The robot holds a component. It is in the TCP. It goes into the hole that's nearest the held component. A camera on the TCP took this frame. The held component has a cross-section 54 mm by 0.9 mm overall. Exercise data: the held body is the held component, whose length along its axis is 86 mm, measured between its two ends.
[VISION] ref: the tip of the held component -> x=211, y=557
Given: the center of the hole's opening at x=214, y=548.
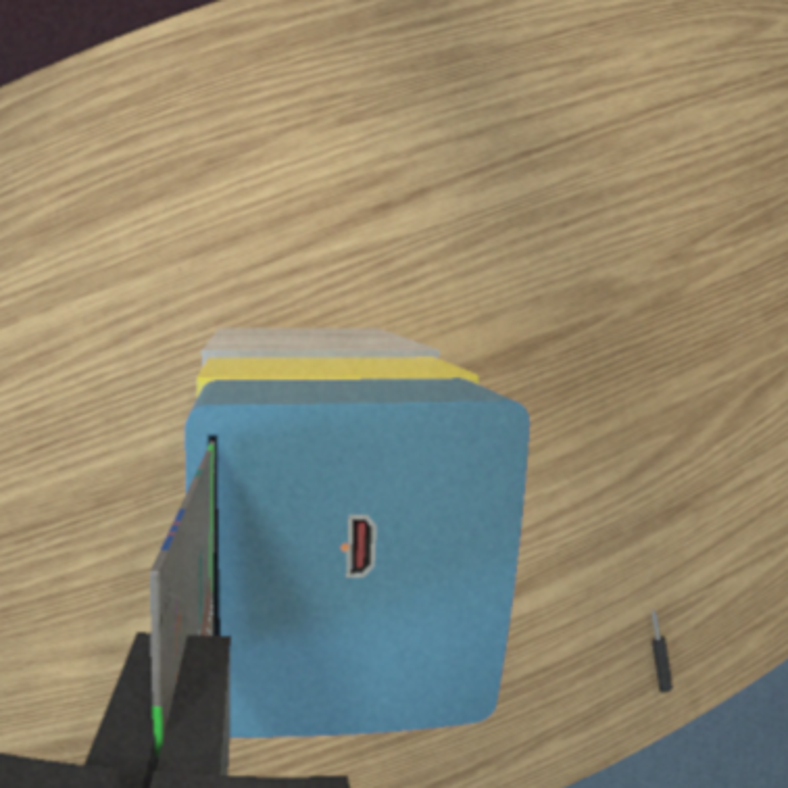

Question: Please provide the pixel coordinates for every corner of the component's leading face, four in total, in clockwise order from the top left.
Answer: x=210, y=447, x=214, y=447, x=212, y=656, x=208, y=656
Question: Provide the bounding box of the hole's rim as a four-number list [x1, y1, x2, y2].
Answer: [207, 434, 221, 648]
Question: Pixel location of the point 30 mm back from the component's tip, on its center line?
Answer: x=200, y=607
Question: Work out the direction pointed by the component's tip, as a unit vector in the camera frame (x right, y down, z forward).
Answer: [-0.01, 0.01, 1.00]
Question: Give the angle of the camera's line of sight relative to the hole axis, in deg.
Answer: 22 degrees
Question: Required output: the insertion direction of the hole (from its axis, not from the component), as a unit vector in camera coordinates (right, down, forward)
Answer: [-0.02, -0.07, 1.00]
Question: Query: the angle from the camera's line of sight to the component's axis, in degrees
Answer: 19 degrees
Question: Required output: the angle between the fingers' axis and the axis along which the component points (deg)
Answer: 0 degrees
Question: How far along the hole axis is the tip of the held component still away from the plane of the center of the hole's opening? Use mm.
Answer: 5.5 mm
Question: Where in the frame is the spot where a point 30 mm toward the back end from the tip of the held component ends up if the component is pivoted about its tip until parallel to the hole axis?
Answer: x=202, y=618
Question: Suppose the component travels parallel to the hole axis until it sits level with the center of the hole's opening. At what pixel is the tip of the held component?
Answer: x=212, y=548
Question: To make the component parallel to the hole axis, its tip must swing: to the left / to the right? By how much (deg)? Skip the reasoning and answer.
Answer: left, 1 degree
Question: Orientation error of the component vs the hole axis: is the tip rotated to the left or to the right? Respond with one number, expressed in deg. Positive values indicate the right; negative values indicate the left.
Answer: 1
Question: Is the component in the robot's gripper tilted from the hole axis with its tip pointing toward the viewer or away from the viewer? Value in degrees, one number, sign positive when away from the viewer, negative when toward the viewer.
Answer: 4
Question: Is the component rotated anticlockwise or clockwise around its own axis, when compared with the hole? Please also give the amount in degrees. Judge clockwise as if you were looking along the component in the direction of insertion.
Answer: clockwise, 1 degree
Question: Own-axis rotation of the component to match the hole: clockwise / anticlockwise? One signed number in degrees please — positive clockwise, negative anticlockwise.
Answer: -1
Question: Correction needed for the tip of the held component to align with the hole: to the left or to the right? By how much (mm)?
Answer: right, 0.4 mm
